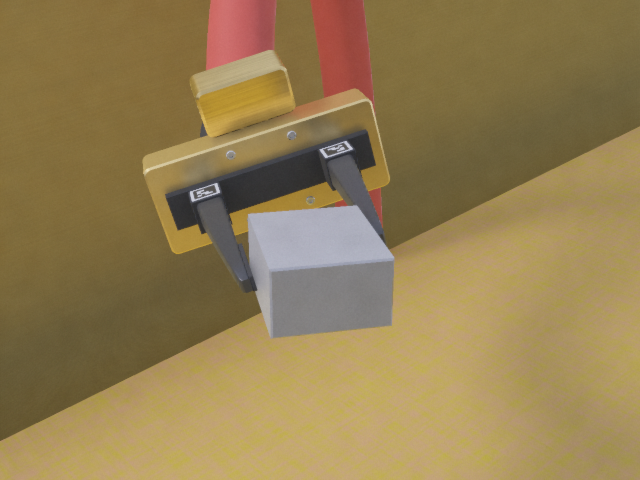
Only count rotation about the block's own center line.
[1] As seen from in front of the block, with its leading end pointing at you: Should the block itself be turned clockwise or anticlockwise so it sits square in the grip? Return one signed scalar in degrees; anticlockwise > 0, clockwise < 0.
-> 15
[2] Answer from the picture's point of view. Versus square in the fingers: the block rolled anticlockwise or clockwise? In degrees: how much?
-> 15° clockwise
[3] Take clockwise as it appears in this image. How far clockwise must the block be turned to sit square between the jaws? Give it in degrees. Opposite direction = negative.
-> -15
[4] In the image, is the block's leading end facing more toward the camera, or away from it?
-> Toward
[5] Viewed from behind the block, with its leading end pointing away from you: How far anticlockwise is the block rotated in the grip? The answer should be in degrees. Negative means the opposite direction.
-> 15
